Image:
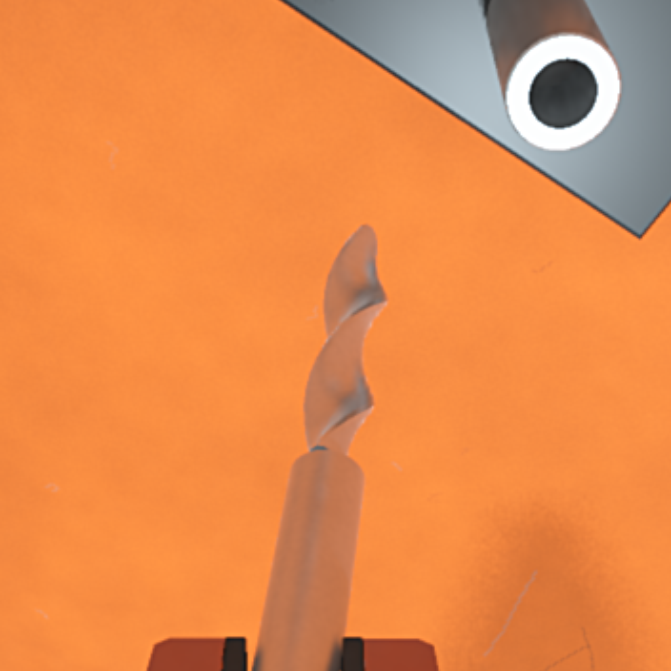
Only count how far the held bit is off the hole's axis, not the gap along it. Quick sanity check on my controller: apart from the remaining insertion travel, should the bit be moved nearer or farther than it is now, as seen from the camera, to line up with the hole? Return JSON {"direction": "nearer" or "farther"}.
{"direction": "nearer"}
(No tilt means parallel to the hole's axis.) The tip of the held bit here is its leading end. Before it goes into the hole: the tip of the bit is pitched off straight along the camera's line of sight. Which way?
Toward the lens
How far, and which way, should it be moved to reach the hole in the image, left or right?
28.2 mm right
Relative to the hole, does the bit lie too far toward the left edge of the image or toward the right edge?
It lies too far toward the left edge.
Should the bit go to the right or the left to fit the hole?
It should go to the right.
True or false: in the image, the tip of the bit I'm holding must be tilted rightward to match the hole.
False
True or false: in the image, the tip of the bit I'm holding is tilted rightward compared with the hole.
True
